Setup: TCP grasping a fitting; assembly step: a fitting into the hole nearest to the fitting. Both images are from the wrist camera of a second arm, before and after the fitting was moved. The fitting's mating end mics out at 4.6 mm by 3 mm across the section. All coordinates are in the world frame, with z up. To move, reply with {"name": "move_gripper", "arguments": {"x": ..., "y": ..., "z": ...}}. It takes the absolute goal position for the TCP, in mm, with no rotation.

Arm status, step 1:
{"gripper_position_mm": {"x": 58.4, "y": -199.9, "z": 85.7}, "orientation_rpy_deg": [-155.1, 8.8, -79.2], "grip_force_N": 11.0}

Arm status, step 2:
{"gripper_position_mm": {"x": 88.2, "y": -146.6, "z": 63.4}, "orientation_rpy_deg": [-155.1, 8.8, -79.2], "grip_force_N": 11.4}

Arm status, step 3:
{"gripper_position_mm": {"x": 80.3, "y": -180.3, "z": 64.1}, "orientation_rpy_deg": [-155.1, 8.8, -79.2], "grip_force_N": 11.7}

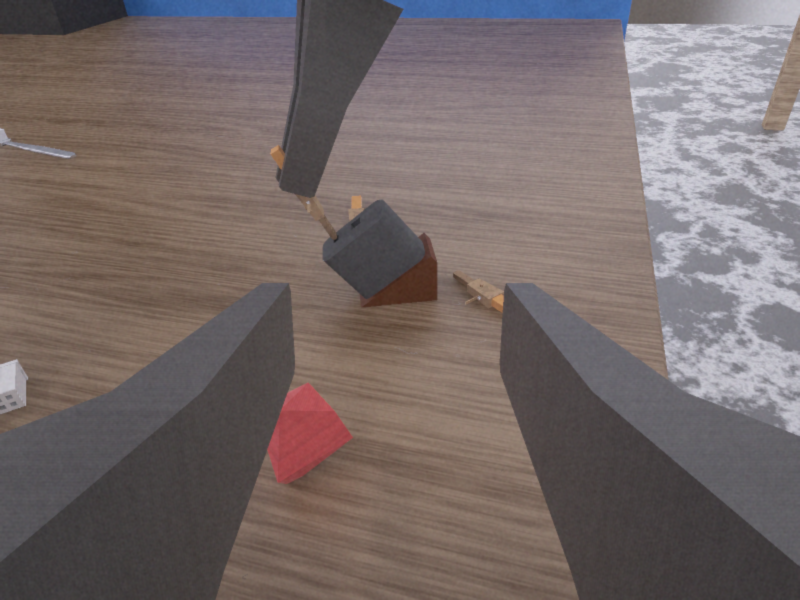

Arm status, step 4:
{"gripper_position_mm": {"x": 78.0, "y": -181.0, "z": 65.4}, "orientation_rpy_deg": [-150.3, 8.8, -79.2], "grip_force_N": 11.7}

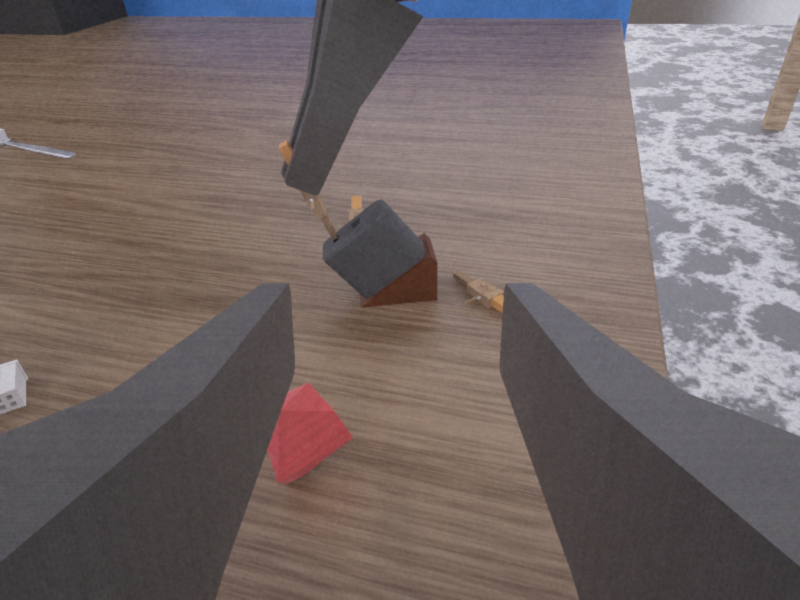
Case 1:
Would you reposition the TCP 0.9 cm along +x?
{"name": "move_gripper", "arguments": {"x": 87.0, "y": -181.0, "z": 65.4}}
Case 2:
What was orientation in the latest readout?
[-150.3, 8.8, -79.2]
